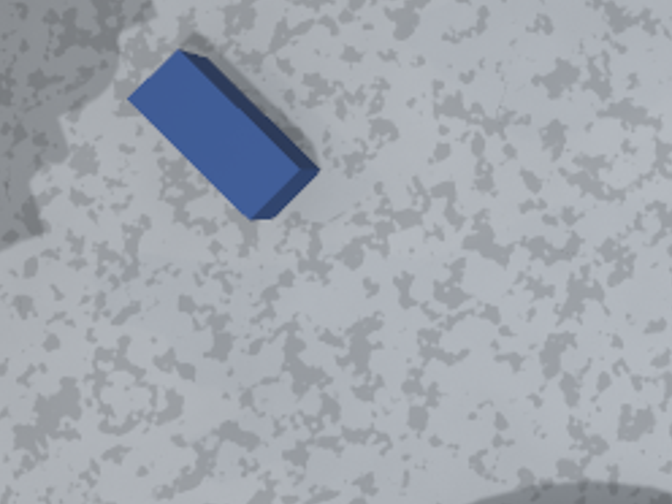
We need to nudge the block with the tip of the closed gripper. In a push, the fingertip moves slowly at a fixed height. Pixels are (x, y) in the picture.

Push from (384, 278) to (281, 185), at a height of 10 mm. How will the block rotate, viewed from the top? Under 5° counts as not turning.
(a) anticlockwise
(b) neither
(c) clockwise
b
